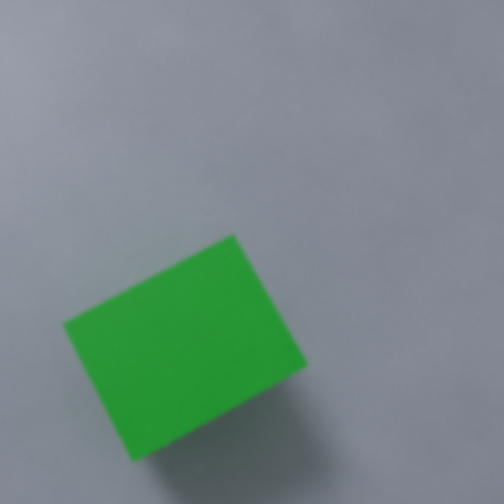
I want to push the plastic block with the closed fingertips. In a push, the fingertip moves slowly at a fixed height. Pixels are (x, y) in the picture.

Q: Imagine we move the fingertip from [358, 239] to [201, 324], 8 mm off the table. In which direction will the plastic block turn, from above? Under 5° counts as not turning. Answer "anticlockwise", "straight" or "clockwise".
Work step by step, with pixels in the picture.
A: In the picture, it goes mostly left.
The center of mass is at [185, 355]. Projected to the push's height, it's at [185, 360].
The push's line passes above the center of mass.
Pushing left, above the center of mass, turns it counterclockwise.
Answer: anticlockwise
